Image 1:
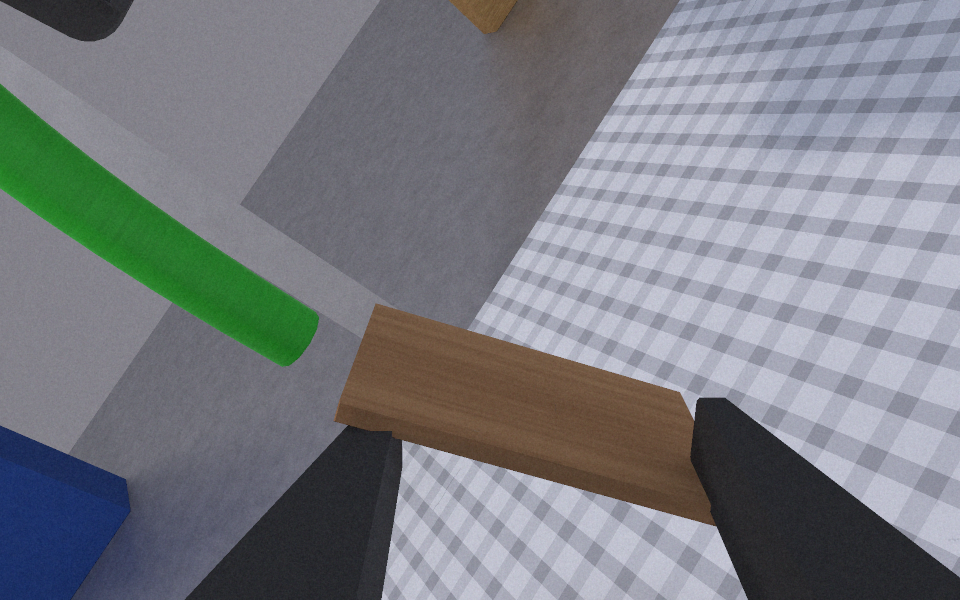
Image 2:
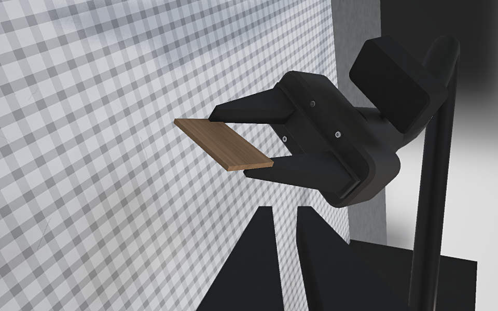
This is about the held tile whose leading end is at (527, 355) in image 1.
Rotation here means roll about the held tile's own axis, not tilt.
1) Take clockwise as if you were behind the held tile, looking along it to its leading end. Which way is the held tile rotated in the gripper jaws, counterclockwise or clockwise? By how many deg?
17° clockwise

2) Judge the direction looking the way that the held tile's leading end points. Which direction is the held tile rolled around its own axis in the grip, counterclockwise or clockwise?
Clockwise

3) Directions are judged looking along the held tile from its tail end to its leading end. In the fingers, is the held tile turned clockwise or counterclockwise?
Clockwise

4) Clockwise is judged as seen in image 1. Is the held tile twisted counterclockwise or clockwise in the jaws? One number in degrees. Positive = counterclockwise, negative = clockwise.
-17
